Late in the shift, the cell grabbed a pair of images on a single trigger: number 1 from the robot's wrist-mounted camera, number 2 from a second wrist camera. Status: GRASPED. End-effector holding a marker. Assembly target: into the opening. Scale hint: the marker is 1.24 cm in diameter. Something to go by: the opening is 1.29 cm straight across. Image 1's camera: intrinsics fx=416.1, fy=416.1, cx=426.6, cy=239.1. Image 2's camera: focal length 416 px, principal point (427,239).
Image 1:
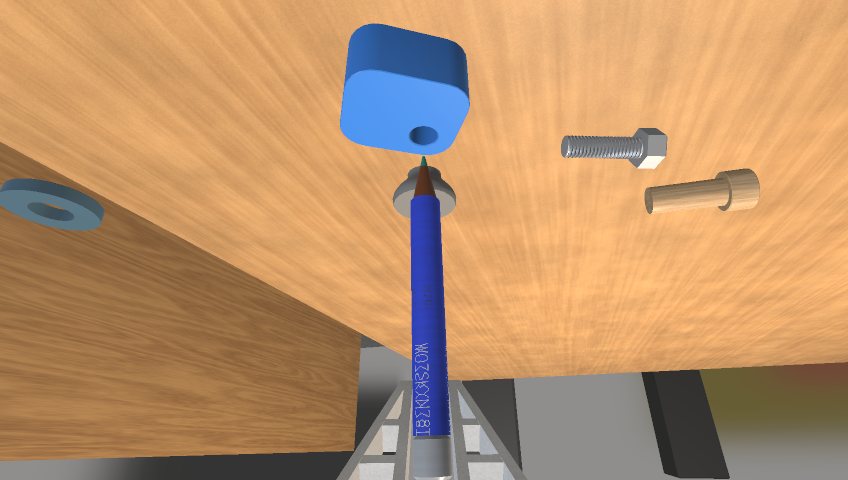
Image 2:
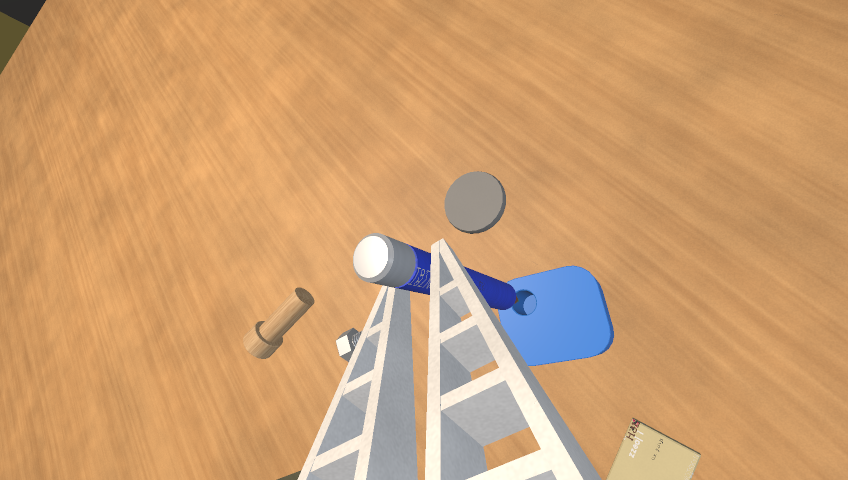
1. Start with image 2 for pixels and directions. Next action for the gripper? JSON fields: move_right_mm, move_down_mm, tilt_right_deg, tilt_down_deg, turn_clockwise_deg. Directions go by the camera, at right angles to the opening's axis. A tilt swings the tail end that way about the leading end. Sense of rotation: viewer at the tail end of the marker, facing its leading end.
{"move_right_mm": 0.0, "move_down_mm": 0.0, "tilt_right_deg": 1, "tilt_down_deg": 0, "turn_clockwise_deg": 0}
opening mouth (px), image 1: (423,136)
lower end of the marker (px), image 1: (423,156)
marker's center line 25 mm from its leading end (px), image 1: (425,205)
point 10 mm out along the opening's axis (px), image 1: (423,154)
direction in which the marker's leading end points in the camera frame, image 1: [-0.03, -0.90, 0.43]
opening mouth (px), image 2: (523,302)
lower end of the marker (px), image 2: (517,300)
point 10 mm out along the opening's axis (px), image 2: (518,300)
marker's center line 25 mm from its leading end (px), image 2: (501,295)
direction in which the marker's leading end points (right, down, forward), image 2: [0.48, 0.21, 0.85]
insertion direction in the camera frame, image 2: [0.45, 0.21, 0.87]
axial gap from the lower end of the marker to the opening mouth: 11.4 mm
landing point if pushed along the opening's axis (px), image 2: (523,302)
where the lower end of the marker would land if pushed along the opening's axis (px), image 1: (423,136)
